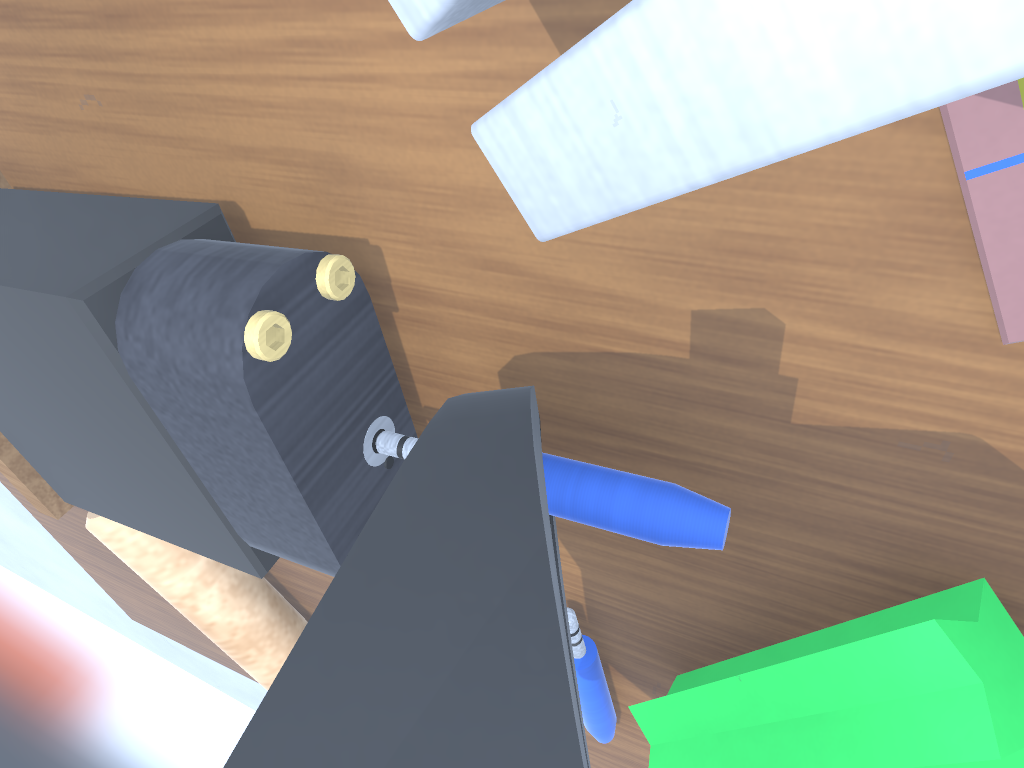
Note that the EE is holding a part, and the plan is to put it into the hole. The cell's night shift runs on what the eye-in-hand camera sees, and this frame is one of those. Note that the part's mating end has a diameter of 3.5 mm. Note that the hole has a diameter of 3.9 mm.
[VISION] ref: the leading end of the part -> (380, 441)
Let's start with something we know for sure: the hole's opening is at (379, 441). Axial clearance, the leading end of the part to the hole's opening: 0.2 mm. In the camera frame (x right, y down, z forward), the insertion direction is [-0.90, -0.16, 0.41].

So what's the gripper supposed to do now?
It's lined up and straight, so slide it straight in.
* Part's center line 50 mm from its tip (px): (718, 527)
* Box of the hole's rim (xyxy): [371, 428, 387, 453]
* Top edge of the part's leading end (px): (382, 433)
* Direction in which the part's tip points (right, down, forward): [-0.90, -0.17, 0.40]
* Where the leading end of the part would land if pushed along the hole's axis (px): (379, 441)
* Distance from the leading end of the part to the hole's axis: 0.0 mm
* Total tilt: 0°
